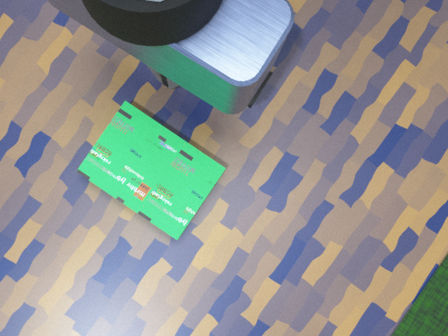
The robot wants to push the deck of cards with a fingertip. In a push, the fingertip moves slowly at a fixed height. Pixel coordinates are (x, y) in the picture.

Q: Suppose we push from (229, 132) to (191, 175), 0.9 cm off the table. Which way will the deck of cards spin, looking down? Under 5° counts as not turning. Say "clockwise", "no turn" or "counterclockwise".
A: clockwise
